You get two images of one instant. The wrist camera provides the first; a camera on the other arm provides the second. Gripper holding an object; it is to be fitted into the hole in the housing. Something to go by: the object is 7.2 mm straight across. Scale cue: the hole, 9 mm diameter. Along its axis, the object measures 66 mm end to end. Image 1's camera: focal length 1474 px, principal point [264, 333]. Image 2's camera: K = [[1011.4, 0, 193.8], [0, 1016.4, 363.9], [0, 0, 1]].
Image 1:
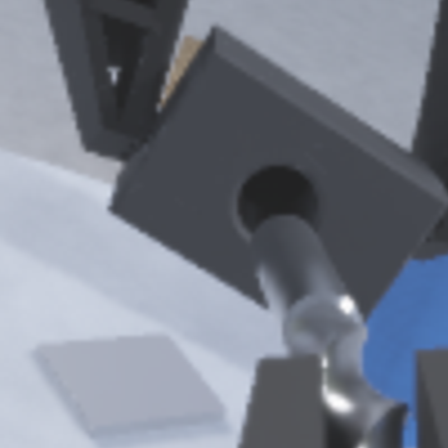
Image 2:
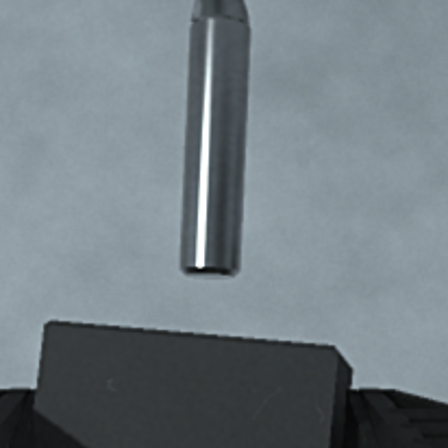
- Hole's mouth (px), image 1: [277, 206]
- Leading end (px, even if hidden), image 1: [283, 246]
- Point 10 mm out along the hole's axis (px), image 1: [281, 231]
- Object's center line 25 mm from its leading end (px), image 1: [316, 318]
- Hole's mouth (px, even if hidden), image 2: [211, 343]
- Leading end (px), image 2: [209, 276]
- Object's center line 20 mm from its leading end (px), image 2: [217, 105]
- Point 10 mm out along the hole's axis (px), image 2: [220, 256]
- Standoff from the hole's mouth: 7.8 mm
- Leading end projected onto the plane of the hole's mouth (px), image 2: [202, 344]
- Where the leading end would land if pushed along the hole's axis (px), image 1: [280, 226]

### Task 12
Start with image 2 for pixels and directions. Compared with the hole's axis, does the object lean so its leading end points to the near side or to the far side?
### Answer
Far side

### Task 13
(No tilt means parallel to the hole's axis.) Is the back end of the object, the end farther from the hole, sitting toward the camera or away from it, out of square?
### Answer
Toward the camera

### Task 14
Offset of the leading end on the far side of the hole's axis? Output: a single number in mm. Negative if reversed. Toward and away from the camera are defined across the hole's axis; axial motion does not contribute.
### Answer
2.0

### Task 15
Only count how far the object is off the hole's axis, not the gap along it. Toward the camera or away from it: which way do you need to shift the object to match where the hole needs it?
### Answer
Toward

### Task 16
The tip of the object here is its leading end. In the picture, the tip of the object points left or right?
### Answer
right
